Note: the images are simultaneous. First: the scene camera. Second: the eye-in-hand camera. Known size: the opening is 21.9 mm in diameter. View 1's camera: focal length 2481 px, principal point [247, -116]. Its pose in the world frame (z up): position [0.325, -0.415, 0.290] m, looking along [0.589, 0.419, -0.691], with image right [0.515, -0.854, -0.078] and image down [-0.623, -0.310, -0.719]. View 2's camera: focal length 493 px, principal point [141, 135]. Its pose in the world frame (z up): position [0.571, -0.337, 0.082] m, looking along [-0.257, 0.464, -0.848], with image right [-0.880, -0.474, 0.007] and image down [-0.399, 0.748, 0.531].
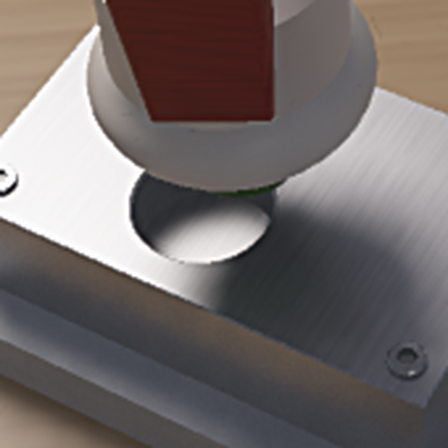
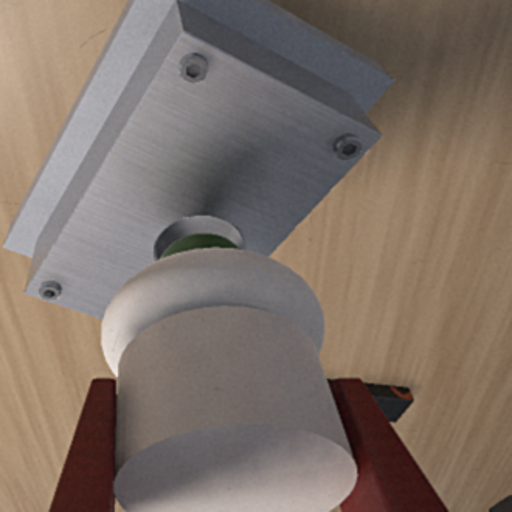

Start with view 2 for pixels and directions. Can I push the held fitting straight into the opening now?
Not yet. Shift the held fitting 7.1 mm further from the camera. Then guide it straight in.
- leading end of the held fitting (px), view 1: [242, 150]
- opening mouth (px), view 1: [202, 202]
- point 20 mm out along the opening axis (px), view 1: [190, 117]
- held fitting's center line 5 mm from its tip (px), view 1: [239, 128]
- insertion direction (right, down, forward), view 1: [0.08, 0.72, 0.69]
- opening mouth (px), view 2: [199, 250]
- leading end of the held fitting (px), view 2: [201, 263]
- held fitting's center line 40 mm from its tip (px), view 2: [229, 457]
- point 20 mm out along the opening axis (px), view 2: [209, 318]
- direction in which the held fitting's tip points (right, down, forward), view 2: [-0.01, -0.54, 0.84]
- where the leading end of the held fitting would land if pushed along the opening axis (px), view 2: [196, 230]
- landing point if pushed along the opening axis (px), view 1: [247, 195]
